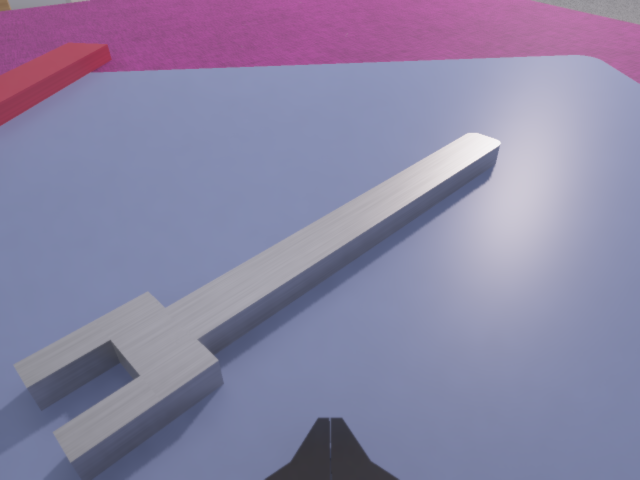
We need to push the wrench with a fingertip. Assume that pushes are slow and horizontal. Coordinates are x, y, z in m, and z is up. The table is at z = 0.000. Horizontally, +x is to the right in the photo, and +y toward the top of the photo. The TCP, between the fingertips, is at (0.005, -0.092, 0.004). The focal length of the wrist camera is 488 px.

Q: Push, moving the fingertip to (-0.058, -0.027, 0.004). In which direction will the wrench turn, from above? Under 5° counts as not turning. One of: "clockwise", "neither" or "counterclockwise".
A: clockwise
